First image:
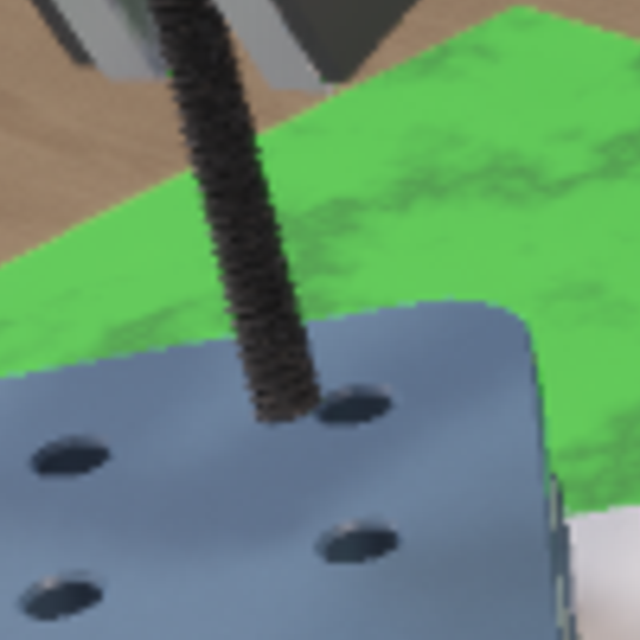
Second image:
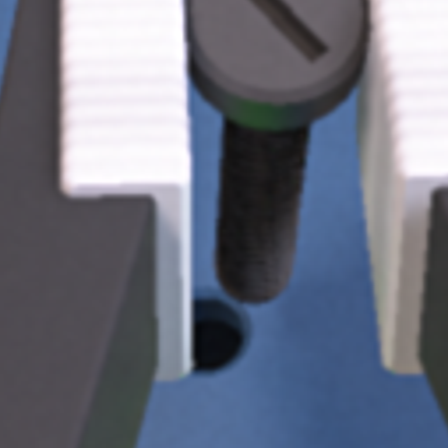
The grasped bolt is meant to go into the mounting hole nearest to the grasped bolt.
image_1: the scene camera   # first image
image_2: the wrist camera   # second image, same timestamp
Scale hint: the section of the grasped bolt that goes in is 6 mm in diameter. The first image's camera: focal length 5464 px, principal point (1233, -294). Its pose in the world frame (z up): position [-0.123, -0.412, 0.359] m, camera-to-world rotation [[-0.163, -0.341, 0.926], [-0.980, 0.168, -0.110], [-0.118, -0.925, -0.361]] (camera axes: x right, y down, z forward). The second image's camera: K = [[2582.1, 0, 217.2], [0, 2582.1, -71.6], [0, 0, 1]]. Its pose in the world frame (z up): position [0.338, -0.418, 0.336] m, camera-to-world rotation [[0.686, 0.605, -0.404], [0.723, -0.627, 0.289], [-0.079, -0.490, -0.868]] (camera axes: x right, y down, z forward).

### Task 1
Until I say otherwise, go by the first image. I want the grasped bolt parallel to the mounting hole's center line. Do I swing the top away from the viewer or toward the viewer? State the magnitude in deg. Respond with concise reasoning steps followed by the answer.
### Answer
Tip at (289, 409)
30 mm back along its center line: (201, 65)
If it were straight, that would be at (220, 73)
The difference has a component of 14.0 px away from the viewer
At about 4.99 px/mm, that's 14.0 / 4.99 = 2.8 mm
Its top leans asin(2.8 / 30) = 5° that way, so its tip points toward the viewer
Answer: 5° toward

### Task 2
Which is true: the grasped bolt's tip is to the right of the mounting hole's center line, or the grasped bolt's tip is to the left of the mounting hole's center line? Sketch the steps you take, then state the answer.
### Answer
Tip at (289, 409), mounting hole at (360, 540)
Gap along the axis ≈ 11.3 mm
Pushed straight in, it lands at (314, 532)
Its miss has a component of 43.4 px to the left
Scale that way ≈ 12.56 px/mm
Offset = 43.4 / 12.56 = 3.5 mm
Answer: Left

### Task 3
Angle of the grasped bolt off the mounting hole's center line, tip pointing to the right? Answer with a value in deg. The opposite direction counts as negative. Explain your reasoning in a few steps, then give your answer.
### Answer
Tip at (289, 409)
30 mm back along its center line: (201, 65)
If it were straight, that would be at (220, 73)
The difference has a component of 16.9 px to the left
At about 12.94 px/mm, that's 16.9 / 12.94 = 1.3 mm
Its top leans asin(1.3 / 30) = 2° that way, so its tip points to the right
Answer: 2

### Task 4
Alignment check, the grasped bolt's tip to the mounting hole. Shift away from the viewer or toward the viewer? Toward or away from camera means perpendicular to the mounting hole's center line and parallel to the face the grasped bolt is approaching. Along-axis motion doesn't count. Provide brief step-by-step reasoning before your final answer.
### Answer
The first image: tip at (289, 409), mounting hole at (360, 540)
The second image: tip at (253, 268), mounting hole at (204, 331)
Let g be the gap along the axis, d the offset away from the first image's camera, and s the offset to the right in the first image
s ≈ -3.5 mm
In the first image it looks 11.4 mm out along the axis: 0.88 g + 0.47 d = 11.4
In the second image it looks 3.6 mm out along the axis: 0.36 g - 0.76 d - 0.54 s = 3.6
Solving: g = 11.3 mm, d = 3.1 mm
Answer: Toward
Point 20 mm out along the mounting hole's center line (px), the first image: (316, 321)
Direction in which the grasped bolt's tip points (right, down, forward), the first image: [0.18, 0.94, 0.28]
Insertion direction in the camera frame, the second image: [0.08, 0.49, 0.87]
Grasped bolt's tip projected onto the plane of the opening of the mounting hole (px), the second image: (262, 323)
